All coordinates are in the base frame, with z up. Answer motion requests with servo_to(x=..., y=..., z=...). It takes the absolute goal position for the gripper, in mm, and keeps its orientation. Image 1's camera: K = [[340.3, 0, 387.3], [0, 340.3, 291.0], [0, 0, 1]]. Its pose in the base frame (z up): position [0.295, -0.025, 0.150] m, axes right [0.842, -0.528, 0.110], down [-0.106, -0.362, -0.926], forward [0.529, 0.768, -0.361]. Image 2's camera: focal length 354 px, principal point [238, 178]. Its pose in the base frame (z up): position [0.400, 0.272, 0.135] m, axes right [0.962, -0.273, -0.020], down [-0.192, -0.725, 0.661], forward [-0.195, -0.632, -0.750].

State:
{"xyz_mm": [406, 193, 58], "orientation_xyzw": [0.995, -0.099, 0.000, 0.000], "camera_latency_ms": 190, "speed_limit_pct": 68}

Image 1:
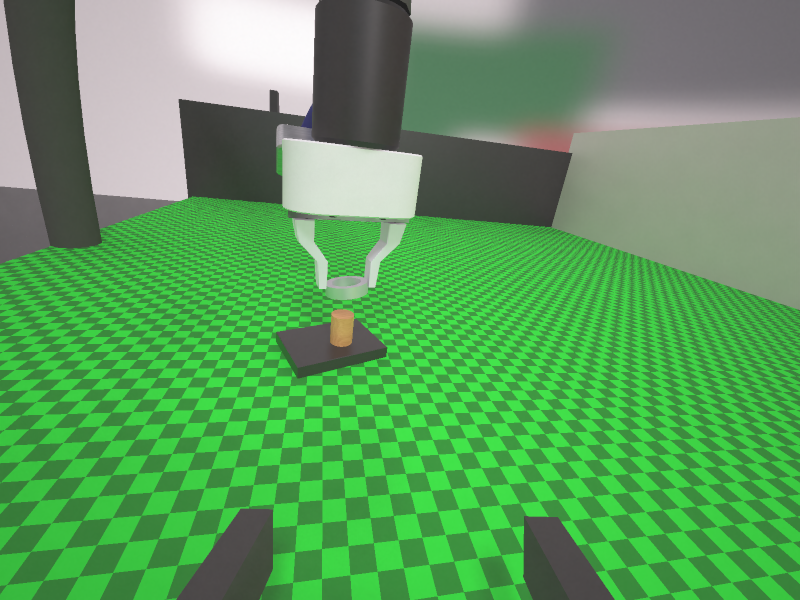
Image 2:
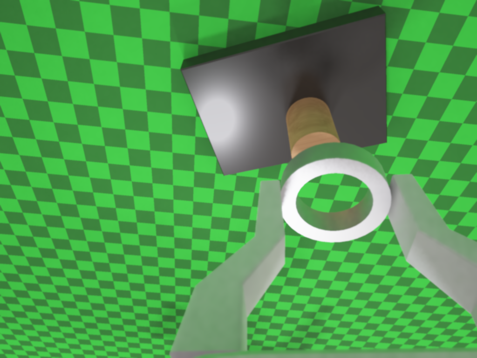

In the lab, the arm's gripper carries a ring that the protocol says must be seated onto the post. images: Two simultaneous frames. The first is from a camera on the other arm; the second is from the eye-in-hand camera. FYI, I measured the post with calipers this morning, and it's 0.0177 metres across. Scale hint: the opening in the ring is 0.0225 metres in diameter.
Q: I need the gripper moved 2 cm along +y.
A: servo_to(x=406, y=213, z=58)
